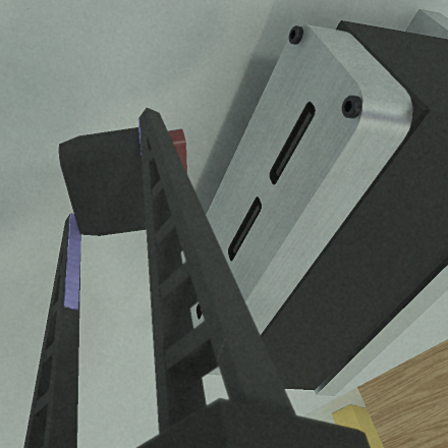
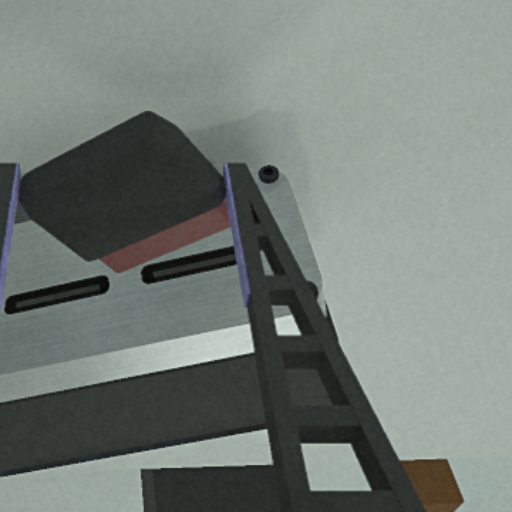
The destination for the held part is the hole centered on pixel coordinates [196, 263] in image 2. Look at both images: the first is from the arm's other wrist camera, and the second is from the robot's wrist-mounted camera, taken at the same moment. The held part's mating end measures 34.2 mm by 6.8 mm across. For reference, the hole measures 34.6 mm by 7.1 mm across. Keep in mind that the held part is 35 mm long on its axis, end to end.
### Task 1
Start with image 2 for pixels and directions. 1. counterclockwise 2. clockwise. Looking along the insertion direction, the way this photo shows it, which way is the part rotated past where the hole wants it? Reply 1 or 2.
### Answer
2
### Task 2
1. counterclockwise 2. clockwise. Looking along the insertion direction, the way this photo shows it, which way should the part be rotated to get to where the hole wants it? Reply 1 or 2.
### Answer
1
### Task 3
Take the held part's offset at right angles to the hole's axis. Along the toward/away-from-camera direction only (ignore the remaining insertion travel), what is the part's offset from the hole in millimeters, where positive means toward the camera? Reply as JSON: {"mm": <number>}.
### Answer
{"mm": 22.4}
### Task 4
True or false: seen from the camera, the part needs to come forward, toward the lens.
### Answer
False
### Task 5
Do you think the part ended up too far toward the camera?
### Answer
Yes
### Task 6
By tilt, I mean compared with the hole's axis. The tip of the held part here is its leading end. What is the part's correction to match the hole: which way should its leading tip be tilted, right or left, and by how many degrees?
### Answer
Left, 19 degrees
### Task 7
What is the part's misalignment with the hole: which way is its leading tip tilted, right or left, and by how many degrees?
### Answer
Right, 19 degrees
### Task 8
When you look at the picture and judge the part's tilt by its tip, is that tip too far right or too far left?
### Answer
The tip is too far right.
